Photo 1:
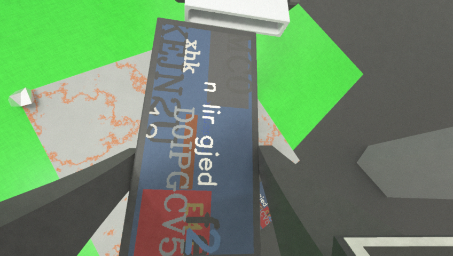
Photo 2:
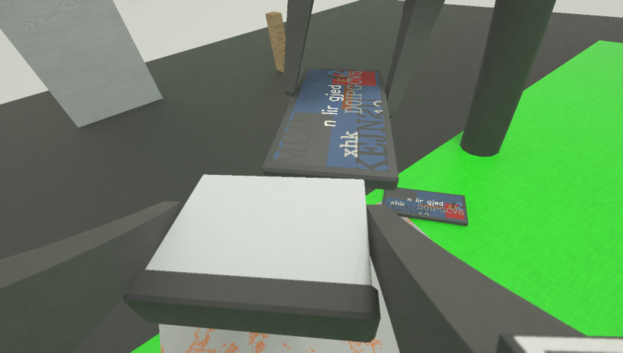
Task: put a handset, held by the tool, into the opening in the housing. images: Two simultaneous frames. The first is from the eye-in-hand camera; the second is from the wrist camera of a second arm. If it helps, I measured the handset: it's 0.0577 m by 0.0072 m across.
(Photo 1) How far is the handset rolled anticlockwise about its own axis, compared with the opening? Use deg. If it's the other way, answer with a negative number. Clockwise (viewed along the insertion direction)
2
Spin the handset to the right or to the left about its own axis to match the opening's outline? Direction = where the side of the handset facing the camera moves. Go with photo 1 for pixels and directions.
right
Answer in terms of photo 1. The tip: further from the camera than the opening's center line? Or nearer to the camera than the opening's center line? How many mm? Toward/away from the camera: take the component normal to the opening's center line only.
3.0 mm nearer
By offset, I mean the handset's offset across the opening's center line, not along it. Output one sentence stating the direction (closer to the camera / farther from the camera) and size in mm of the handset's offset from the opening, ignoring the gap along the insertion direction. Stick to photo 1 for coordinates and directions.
The handset is 3.0 mm closer to the camera.
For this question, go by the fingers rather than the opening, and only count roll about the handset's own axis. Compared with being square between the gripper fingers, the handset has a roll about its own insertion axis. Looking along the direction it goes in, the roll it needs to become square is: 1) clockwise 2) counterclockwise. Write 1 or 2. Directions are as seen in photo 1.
2
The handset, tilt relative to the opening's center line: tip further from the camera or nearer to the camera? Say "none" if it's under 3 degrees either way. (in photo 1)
none
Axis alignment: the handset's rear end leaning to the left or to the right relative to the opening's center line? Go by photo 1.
left
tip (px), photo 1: (208, 28)
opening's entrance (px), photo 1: (237, 22)
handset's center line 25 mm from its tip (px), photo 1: (205, 64)
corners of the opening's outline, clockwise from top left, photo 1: (189, 9), (283, 24), (278, 33), (189, 20)
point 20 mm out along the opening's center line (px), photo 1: (238, 49)
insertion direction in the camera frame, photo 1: [-0.01, -0.96, 0.28]
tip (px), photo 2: (328, 180)
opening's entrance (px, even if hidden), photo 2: (282, 189)
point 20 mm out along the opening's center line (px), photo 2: (290, 159)
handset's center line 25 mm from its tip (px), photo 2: (332, 146)
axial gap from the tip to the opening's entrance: 6.9 mm
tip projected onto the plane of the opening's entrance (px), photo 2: (327, 191)
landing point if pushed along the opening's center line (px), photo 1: (208, 18)
